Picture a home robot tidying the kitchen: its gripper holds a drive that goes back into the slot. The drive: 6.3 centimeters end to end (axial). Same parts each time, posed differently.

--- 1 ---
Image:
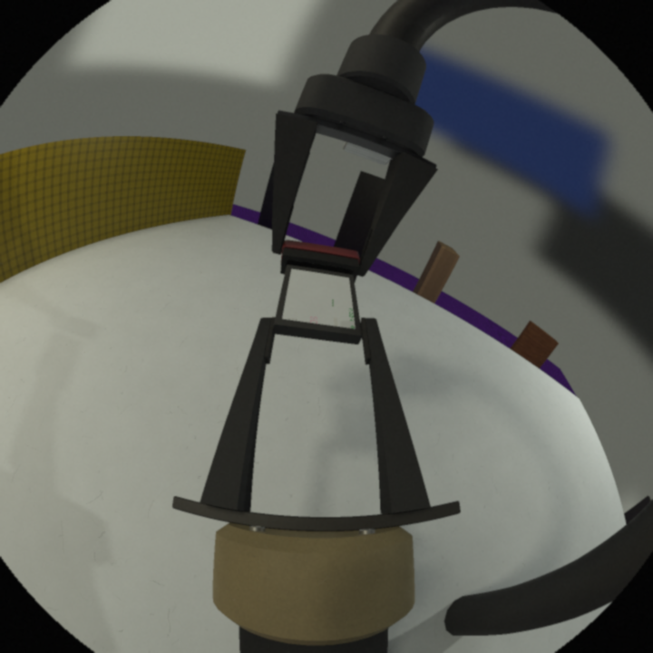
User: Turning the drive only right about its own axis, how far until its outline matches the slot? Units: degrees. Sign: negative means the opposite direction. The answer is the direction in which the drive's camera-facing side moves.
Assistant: 0

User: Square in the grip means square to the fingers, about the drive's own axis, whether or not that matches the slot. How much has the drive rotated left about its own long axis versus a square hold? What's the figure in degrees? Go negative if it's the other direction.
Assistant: -11

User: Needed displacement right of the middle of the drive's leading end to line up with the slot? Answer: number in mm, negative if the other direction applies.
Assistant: 0.0

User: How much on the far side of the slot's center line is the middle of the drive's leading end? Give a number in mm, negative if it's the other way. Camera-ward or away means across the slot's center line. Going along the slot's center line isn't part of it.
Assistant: -0.4

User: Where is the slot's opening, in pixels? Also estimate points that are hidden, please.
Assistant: [319, 270]

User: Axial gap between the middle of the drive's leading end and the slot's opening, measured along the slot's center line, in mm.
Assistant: 6.6 mm

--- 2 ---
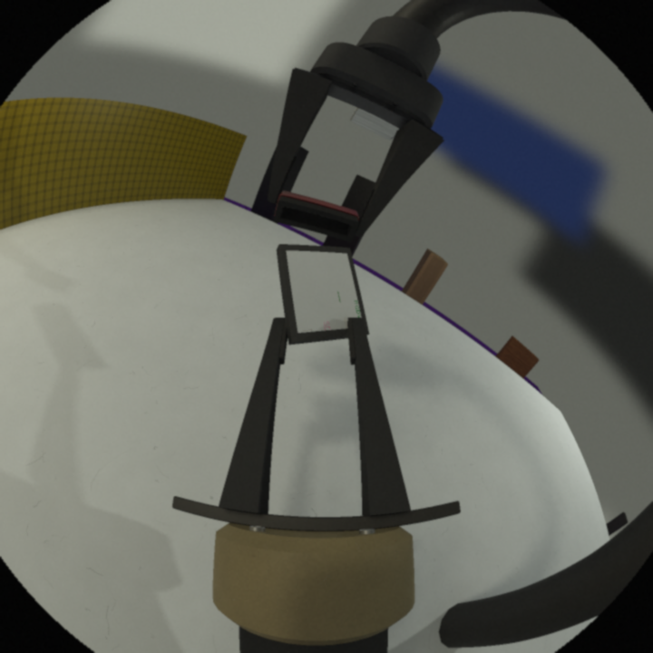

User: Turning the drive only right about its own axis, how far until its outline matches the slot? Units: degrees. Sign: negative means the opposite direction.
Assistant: -3

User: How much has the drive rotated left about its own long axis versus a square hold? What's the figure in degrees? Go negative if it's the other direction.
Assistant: -23

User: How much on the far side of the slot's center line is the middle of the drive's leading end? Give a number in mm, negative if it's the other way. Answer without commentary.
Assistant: 11.2

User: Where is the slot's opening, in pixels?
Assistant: [316, 221]

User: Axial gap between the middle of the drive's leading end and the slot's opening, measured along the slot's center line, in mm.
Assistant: 24.3 mm

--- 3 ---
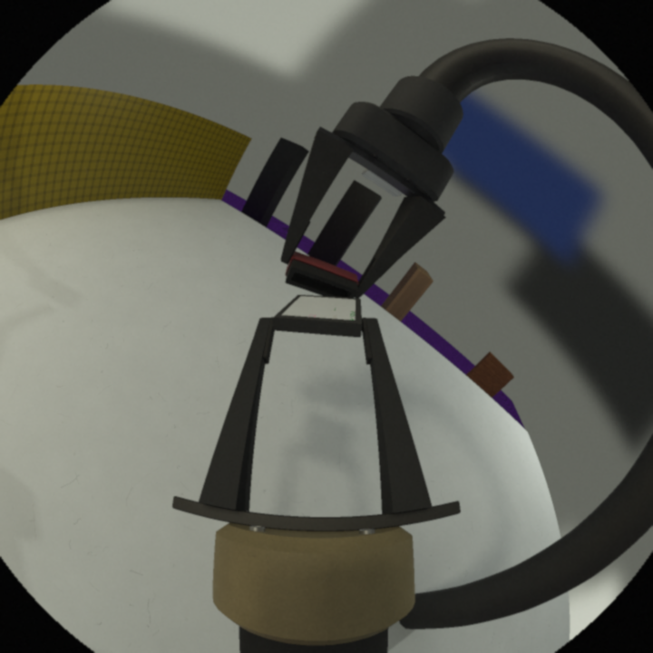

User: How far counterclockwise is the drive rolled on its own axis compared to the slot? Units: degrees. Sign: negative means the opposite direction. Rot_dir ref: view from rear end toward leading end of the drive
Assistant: 24

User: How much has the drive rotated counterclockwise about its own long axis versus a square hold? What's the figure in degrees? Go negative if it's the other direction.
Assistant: -2

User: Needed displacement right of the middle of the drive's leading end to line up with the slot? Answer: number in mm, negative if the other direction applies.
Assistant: -5.2

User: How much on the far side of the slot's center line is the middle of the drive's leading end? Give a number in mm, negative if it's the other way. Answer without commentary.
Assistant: 2.7

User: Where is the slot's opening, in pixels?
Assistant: [322, 286]

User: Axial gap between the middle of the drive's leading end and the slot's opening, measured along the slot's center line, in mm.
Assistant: 16.1 mm

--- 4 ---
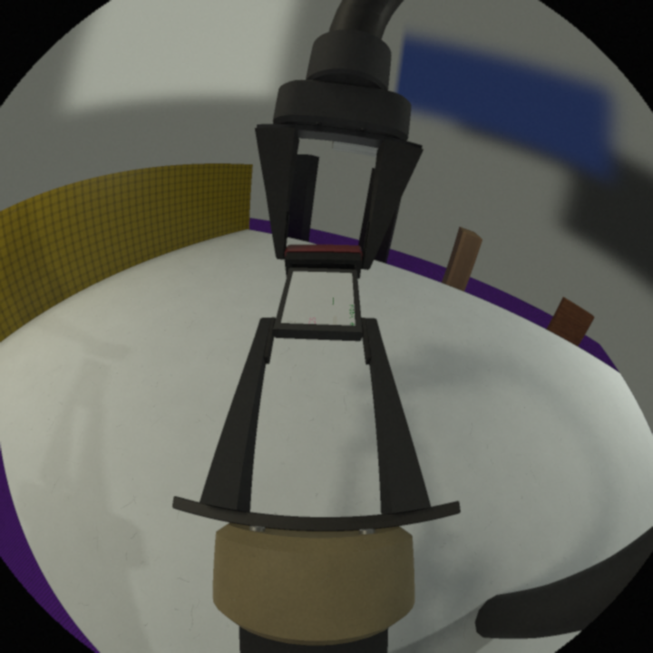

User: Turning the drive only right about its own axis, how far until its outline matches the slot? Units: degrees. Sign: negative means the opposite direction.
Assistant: 0

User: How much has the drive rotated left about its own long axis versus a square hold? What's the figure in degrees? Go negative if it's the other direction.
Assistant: 0

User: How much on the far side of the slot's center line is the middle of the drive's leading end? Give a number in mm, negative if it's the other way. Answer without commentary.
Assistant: -2.8

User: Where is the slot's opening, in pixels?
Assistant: [323, 269]

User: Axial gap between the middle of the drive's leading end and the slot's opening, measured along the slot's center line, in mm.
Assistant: 10.3 mm

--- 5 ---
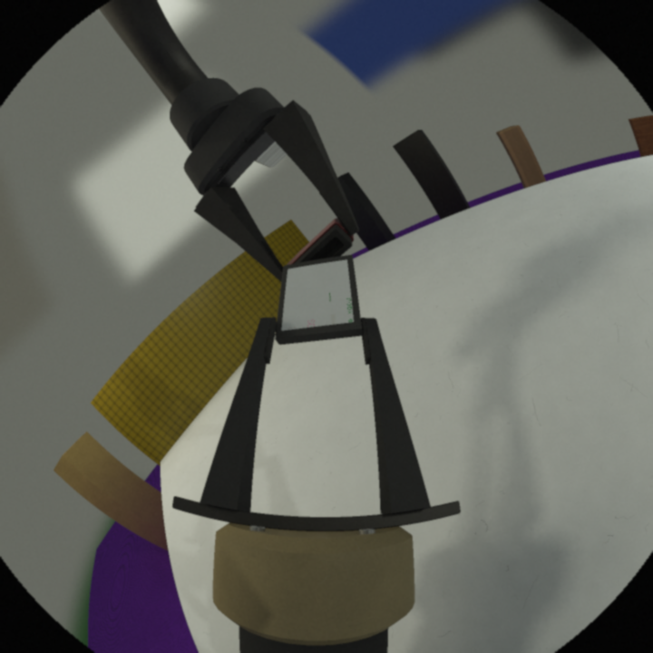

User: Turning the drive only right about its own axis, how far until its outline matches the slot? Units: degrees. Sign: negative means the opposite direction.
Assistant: -35

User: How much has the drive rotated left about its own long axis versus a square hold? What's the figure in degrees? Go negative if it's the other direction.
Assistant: 11

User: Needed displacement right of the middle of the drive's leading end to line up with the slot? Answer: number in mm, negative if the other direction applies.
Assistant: -2.4

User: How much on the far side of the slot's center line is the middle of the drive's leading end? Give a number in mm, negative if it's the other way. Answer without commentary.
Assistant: -2.2

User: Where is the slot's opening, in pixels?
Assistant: [315, 263]

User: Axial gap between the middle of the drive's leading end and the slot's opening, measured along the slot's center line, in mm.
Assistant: 3.7 mm

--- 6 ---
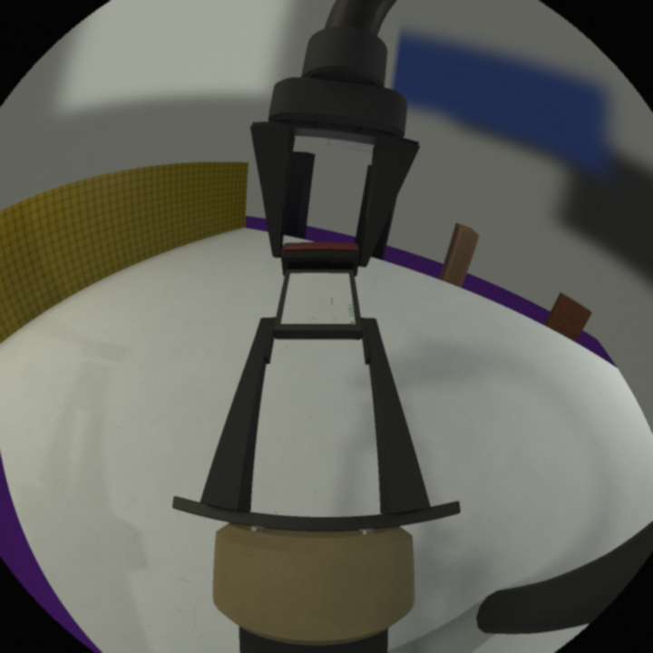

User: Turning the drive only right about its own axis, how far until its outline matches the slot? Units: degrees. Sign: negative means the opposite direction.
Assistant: 0

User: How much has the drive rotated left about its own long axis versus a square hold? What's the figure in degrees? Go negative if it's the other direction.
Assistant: 0

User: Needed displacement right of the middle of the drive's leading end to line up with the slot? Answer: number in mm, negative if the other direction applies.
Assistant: 0.0

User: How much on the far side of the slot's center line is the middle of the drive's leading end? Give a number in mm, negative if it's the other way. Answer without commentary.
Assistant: 0.0

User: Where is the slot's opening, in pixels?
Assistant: [319, 266]

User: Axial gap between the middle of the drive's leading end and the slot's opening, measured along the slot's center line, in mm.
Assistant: 10.6 mm

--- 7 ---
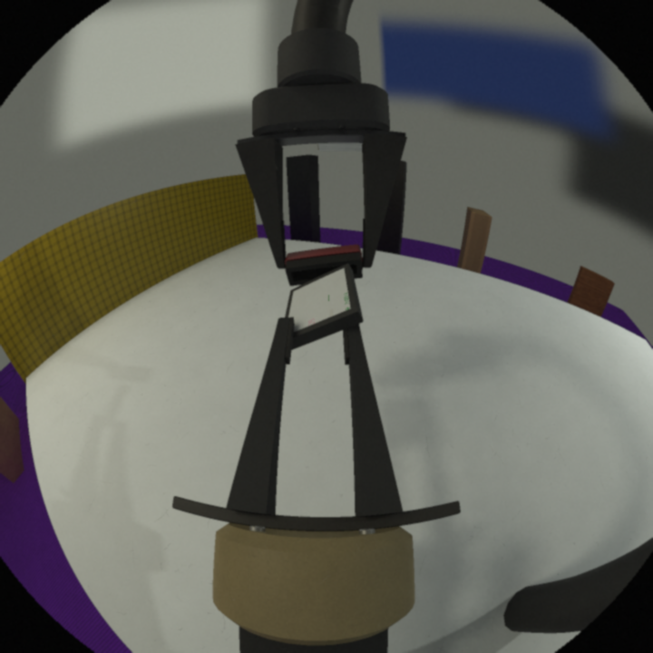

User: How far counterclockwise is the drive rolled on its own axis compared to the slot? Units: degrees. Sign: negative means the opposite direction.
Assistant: 19

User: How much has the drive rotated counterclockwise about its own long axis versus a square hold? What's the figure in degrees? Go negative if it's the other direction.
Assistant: 28

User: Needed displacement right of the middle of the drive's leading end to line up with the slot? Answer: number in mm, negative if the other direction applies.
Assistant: 2.7

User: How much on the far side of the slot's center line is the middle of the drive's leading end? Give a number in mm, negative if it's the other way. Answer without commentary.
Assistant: 1.9

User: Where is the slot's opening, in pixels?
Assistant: [324, 273]

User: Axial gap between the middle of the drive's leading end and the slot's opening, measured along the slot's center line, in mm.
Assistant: 8.7 mm
